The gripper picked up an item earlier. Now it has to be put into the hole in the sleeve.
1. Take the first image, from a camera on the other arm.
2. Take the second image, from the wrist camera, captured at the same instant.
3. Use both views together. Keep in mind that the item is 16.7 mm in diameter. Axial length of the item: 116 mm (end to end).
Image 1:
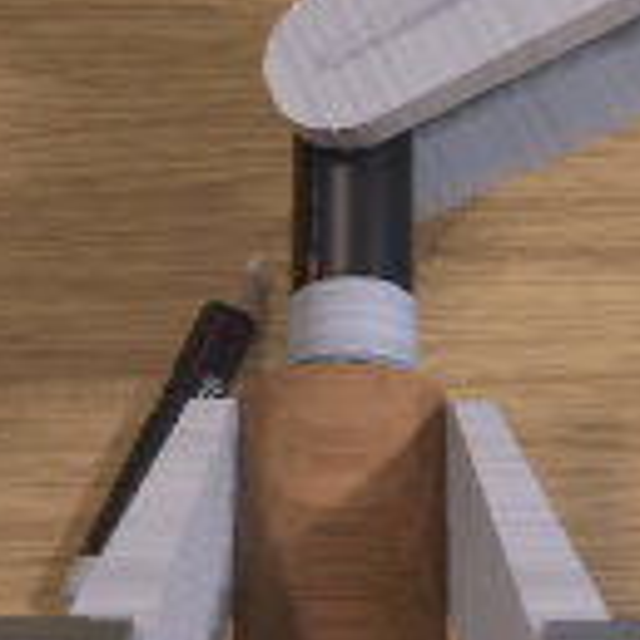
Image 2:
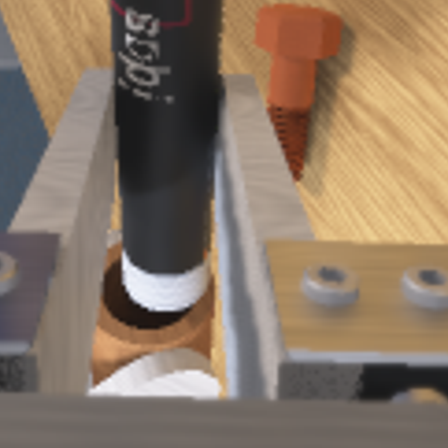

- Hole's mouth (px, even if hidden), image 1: x=342, y=397
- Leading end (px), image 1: x=351, y=380
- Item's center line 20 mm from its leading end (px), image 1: x=352, y=241
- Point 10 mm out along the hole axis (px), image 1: x=343, y=323
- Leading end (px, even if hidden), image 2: x=166, y=277
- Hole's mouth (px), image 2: x=149, y=287
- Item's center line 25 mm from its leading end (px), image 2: x=166, y=190
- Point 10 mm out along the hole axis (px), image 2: x=149, y=255
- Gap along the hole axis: 3.3 mm
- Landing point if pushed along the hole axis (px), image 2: x=166, y=287
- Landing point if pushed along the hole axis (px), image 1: x=351, y=404
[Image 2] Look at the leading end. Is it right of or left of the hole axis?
Right
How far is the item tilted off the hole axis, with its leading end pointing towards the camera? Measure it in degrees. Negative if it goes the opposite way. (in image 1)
0
